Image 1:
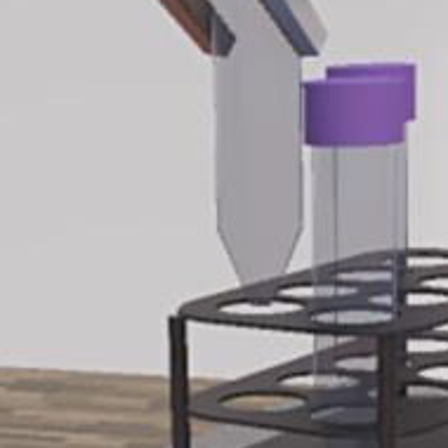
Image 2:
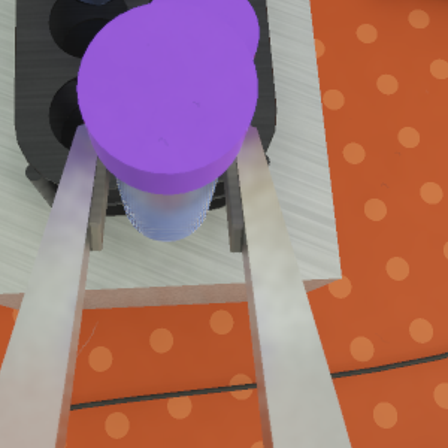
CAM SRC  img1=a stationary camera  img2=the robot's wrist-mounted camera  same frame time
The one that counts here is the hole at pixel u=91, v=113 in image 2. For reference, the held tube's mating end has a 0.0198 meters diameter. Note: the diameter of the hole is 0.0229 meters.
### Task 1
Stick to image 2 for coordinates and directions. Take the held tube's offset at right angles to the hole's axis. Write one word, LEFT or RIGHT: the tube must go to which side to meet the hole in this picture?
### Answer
LEFT
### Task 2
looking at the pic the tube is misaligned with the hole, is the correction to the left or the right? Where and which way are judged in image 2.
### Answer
to the left
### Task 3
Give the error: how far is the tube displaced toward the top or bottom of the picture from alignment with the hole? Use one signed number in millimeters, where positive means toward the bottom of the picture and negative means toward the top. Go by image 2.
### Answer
+27.2 mm
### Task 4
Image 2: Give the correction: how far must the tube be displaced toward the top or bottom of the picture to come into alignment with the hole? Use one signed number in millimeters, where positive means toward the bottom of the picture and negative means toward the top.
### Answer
-27.2 mm
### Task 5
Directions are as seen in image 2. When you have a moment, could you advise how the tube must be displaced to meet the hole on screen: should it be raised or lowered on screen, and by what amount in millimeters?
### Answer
Raised, 27.2 mm
